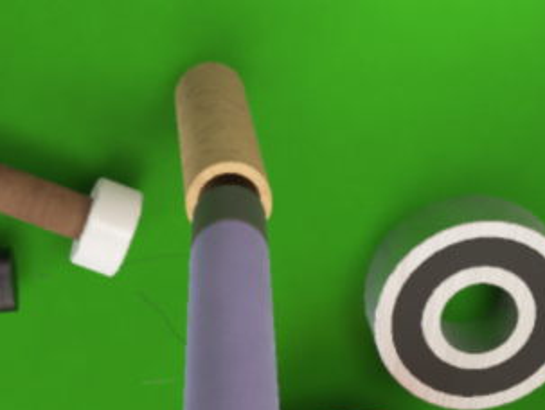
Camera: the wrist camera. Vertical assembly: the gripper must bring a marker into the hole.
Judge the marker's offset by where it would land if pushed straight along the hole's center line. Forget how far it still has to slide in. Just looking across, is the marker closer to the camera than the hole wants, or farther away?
closer
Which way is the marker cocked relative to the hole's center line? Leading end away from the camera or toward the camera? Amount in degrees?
toward, 3°
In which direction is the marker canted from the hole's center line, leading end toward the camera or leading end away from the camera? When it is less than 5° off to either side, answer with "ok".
ok
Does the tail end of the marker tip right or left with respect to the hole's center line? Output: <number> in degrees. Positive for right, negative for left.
-4
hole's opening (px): [229, 203]
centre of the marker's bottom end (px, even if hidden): [229, 217]
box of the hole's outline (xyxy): [196, 172, 261, 234]
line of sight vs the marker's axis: 23°
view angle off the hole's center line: 20°
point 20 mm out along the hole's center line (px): [236, 243]
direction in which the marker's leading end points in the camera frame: [0.07, -0.51, 0.86]
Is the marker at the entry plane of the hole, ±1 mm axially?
no
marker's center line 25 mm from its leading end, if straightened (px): [240, 279]
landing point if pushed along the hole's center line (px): [215, 137]
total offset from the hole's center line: 12.5 mm
